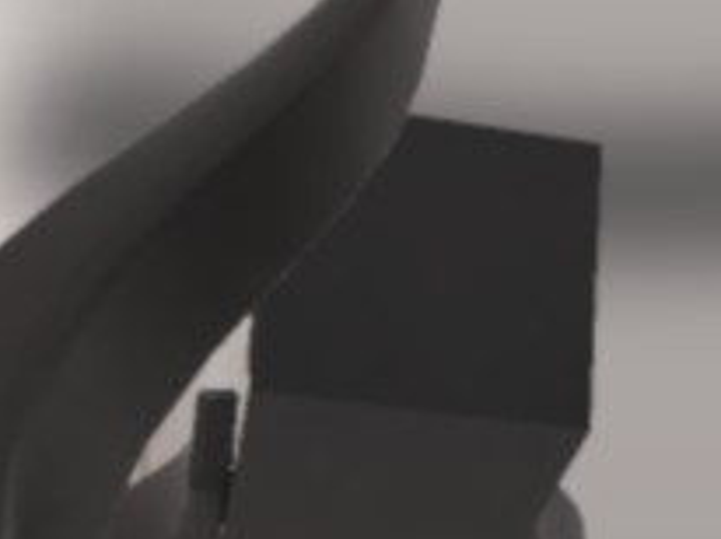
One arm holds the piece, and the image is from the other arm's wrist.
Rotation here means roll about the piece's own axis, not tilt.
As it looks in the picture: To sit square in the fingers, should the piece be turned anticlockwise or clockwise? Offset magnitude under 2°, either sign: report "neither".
anticlockwise

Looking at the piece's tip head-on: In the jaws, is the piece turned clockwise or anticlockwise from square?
clockwise

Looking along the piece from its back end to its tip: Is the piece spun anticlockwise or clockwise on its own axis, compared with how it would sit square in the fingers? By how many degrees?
anticlockwise, 6°

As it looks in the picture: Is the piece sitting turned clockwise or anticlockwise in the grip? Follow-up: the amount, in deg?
clockwise, 6°
